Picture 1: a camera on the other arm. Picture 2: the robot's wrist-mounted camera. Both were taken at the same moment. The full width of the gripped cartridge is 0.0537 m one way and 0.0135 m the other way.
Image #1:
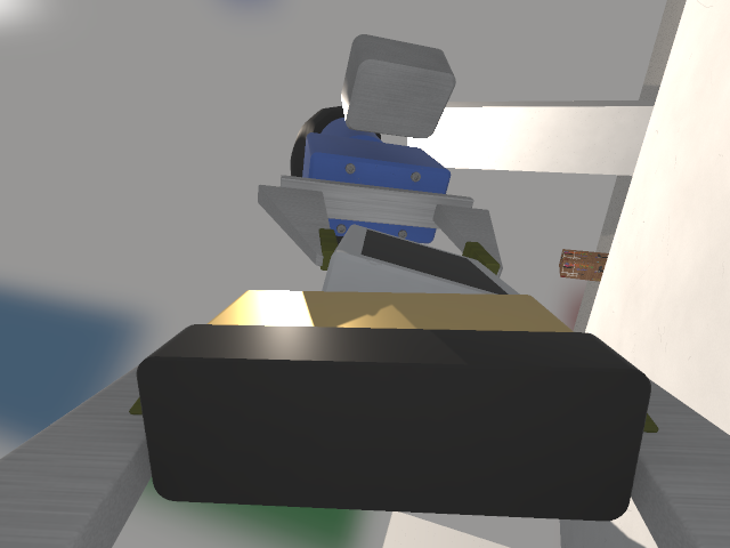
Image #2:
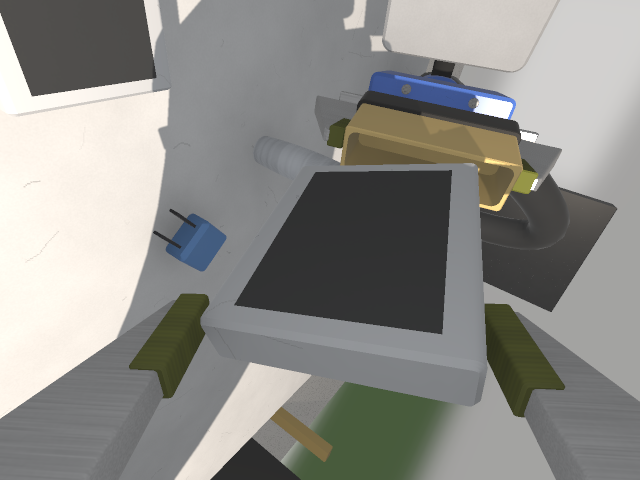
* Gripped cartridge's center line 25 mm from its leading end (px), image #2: [367, 231]
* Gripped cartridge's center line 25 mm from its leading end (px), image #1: [421, 282]
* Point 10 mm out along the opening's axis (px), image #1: [385, 317]
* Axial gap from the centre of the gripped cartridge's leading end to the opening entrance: 15.5 mm
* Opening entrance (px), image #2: [423, 169]

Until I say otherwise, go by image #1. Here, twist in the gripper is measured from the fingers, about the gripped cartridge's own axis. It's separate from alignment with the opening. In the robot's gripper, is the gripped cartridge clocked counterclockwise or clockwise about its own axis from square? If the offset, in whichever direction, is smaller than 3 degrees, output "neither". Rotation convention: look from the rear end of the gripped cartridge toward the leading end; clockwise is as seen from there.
Counterclockwise

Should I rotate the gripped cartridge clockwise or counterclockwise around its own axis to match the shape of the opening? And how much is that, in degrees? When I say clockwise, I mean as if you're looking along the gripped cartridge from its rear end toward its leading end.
16 degrees clockwise
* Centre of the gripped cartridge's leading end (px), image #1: [431, 307]
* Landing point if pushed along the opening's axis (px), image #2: [391, 160]
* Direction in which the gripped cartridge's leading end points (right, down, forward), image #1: [-0.03, 0.23, -0.97]
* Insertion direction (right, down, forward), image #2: [0.32, -0.62, 0.72]
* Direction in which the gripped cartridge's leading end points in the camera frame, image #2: [0.30, -0.64, 0.71]
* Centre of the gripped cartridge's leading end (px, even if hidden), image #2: [383, 182]
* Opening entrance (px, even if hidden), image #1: [385, 334]

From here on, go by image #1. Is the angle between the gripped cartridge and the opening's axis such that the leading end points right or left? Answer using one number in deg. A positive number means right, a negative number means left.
1
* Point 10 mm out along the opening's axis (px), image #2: [419, 184]
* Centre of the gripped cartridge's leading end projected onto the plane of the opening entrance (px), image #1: [439, 332]
